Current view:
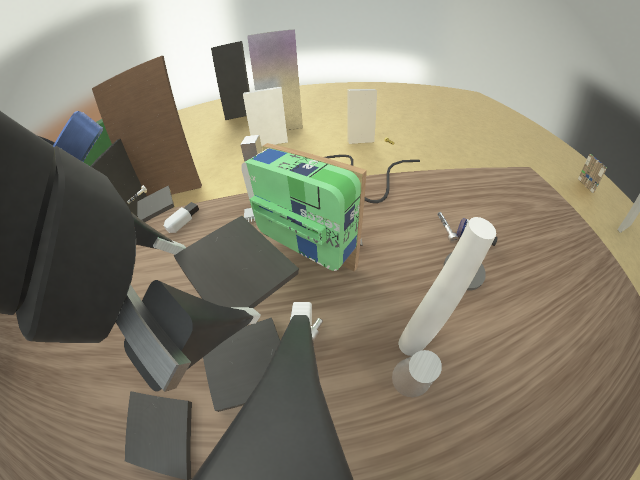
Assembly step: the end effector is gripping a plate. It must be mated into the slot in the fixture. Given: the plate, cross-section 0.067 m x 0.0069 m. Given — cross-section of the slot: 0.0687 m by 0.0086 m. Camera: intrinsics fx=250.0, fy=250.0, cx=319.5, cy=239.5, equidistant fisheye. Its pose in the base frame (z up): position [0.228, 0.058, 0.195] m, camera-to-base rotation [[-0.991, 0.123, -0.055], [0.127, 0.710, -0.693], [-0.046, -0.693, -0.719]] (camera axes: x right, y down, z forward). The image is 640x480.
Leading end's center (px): (267, 242)
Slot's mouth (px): (282, 220)
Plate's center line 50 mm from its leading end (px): (211, 279)
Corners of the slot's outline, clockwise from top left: (252, 202), (317, 233), (318, 241), (254, 210)
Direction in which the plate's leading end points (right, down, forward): [0.68, -0.49, 0.55]
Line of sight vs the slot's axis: 60 deg
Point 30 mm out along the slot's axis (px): (255, 244)
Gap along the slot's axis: 20.9 mm
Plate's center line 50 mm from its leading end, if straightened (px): (218, 288)
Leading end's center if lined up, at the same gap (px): (263, 236)
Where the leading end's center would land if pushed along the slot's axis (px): (285, 226)
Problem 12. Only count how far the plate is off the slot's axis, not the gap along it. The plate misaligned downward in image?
Yes
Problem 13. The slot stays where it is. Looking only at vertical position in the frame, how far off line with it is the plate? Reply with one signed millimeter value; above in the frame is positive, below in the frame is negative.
-5.4 mm
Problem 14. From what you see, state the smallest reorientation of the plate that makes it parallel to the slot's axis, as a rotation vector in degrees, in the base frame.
[-4, 3, 7]
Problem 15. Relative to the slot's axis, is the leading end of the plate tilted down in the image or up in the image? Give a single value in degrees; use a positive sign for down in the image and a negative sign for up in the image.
9
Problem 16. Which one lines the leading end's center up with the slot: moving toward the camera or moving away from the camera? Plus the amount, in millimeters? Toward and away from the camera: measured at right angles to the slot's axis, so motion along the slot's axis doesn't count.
Toward, 2.0 mm
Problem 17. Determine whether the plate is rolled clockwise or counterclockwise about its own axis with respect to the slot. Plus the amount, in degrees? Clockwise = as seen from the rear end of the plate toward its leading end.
Clockwise, 10 deg
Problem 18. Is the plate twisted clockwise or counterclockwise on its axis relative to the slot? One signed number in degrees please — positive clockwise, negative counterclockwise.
10
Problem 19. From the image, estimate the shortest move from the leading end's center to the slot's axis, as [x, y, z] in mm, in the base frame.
[2.0, -1.9, 5.0]
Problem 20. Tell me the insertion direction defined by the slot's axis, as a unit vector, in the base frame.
[-0.68, -0.73, 0.00]
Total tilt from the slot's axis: 9 deg
